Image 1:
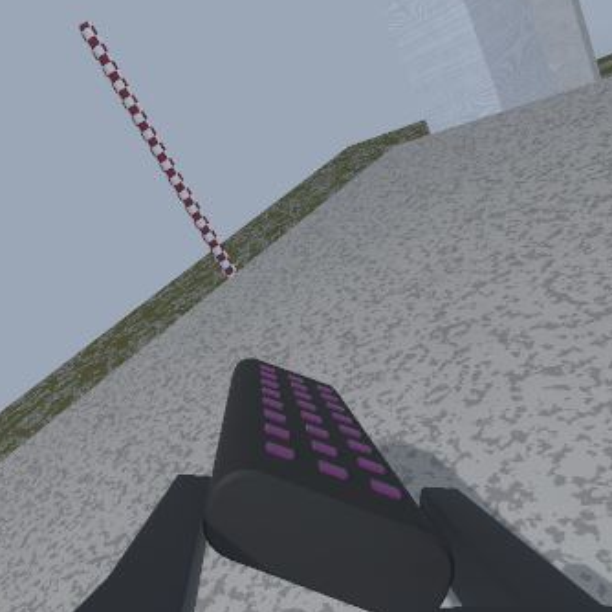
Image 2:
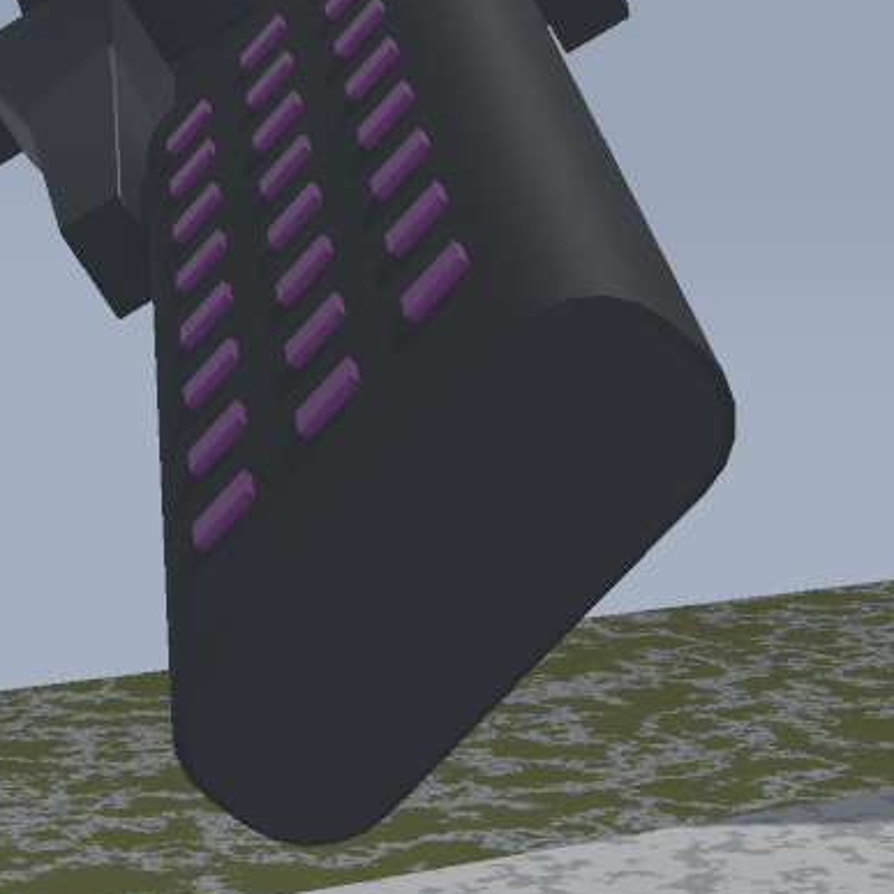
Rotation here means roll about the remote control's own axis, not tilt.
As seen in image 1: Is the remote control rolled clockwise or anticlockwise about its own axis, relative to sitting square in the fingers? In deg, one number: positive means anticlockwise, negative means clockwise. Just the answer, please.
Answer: -17.9
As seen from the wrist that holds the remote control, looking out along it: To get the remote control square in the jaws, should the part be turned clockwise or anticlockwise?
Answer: Anticlockwise
